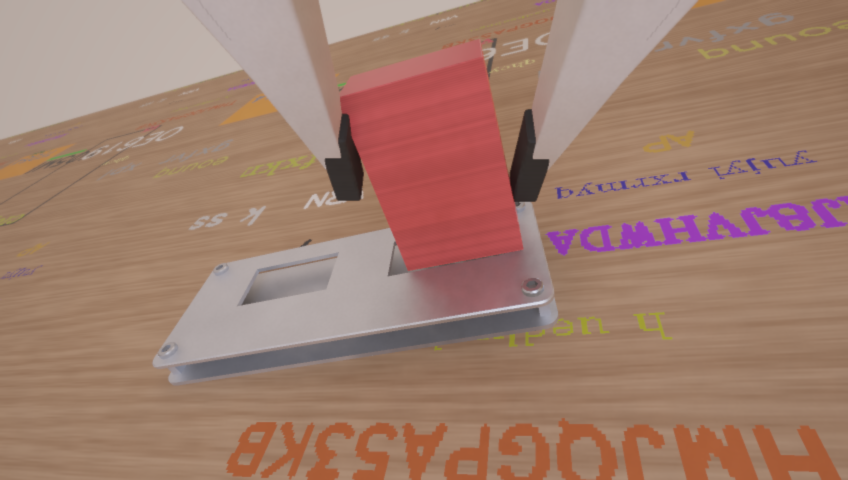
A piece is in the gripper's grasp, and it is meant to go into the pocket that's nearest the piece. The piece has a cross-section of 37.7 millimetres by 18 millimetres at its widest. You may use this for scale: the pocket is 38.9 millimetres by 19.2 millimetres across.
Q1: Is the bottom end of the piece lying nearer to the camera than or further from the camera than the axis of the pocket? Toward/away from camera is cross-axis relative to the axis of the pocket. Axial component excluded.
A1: Nearer

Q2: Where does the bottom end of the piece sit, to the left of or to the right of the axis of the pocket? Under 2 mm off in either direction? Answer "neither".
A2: Right

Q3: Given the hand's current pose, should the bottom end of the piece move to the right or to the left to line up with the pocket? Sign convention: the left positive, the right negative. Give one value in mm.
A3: 6.6

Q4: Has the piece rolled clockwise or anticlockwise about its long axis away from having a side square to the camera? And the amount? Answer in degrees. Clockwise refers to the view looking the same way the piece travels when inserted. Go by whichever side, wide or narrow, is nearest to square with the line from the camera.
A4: Clockwise, 10 degrees

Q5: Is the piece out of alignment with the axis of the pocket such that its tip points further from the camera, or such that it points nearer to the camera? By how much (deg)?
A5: 0 degrees

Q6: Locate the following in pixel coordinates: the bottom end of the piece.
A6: [464, 243]

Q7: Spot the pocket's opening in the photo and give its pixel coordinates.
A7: [444, 247]

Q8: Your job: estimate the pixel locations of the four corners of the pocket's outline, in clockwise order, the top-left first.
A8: [394, 241], [499, 219], [504, 254], [387, 276]

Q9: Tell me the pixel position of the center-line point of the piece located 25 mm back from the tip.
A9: [444, 180]

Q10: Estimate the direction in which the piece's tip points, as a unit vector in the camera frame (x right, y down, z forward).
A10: [0.28, 0.78, 0.56]

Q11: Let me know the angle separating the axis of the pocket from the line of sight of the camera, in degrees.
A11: 54 degrees

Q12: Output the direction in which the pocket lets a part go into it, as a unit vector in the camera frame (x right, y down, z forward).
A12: [0.28, 0.78, 0.56]

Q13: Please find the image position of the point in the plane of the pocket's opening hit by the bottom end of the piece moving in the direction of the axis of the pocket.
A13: [464, 244]
